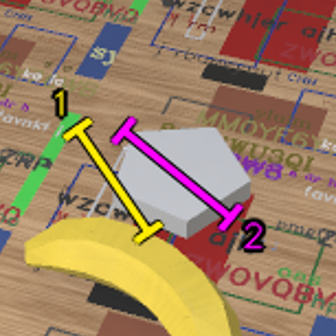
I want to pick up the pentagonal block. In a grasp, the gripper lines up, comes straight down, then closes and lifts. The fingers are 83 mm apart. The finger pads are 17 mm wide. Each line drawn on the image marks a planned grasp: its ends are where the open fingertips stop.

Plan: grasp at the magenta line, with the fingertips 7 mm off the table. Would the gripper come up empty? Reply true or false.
false
